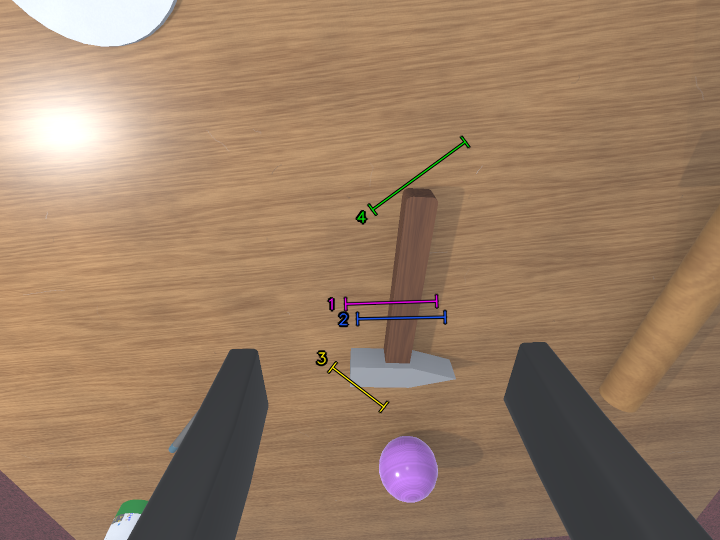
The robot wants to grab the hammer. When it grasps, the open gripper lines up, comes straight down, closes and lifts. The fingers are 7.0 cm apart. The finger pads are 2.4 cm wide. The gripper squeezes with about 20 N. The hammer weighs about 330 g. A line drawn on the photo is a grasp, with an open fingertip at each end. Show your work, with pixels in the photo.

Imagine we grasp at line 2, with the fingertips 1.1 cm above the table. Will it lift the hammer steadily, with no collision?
Open fingertips: (357, 318) and (445, 317)
Way in: clear.
The fingers overlap it by 0.6 cm from their tips.
Width at the pads: 2.1 cm
Once gripped, the pads press on it head-on.
Weight: about 330 g
Center of mass: (393, 360), 4.7 cm horizontally from the middle of where it's gripped
The pads can hold that.
Answer: Yes.
